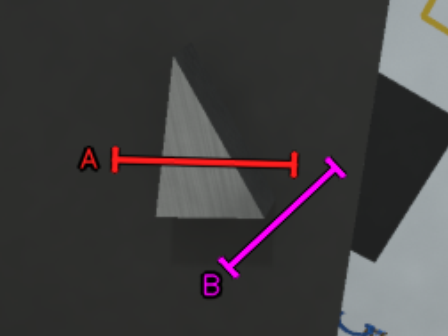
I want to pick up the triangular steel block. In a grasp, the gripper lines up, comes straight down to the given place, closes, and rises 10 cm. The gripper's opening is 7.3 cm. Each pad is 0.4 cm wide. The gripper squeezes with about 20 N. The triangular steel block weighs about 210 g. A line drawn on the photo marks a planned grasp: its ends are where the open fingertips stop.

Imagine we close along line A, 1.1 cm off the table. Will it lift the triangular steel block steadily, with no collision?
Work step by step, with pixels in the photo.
Open fingertips: (115, 159) and (294, 164)
Way in: clear.
The fingers overlap it by 0.7 cm from their tips.
Width at the pads: 3.1 cm
Once gripped, the pads press on it about 20° from head-on.
Weight: about 210 g
Center of mass: (206, 158), 0.1 cm horizontally from the middle of where it's gripped
The pads can hold that.
Answer: Yes
